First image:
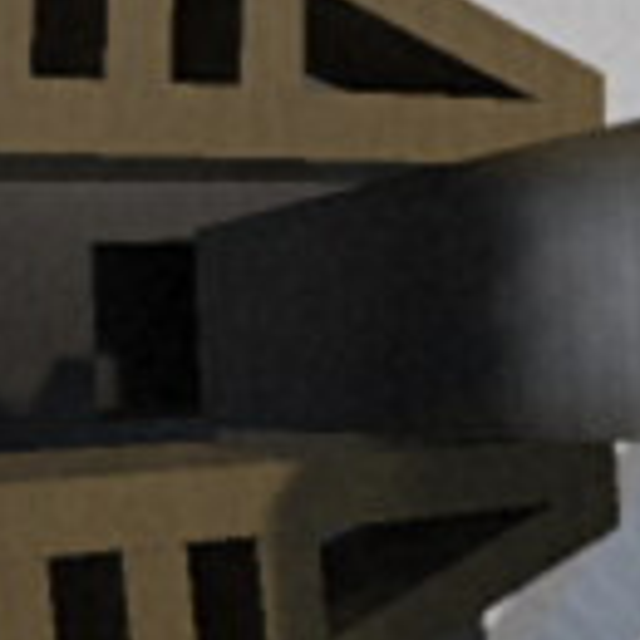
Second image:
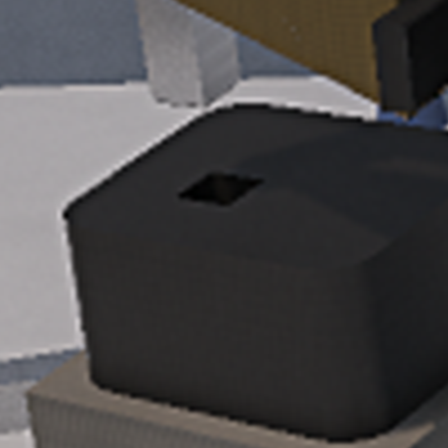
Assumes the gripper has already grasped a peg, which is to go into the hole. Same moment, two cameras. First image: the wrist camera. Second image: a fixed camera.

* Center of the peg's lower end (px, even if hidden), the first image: (280, 325)
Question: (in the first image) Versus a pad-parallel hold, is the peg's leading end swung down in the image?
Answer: Yes
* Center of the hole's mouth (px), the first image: (171, 329)
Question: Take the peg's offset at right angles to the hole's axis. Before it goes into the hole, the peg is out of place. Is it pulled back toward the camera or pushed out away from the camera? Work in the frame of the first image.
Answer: Pushed out
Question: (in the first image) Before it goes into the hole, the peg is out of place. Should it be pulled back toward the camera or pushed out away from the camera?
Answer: Pulled back
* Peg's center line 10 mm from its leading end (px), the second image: (189, 43)
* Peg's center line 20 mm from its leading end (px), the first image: (400, 313)
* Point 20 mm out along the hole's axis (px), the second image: (205, 87)
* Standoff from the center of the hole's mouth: 18.5 mm
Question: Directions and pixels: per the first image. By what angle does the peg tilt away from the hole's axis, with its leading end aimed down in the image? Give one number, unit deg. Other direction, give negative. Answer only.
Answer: 2
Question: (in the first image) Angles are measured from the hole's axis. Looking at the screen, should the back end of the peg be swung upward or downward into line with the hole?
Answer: downward
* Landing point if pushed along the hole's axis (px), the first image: (197, 326)
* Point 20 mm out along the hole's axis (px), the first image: (259, 329)
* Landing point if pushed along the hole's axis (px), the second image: (210, 187)
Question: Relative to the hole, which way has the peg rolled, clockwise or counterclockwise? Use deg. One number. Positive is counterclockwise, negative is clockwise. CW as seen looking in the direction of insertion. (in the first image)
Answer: 0
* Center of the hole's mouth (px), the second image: (219, 188)
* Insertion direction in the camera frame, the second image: [0.18, 0.90, 0.41]
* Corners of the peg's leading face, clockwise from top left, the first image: (203, 242), (348, 241), (356, 405), (211, 414)
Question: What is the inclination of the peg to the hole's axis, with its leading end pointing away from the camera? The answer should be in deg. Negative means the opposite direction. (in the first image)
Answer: 0
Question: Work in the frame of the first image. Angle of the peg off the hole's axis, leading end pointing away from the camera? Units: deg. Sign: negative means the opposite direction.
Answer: 0
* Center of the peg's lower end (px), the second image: (197, 94)
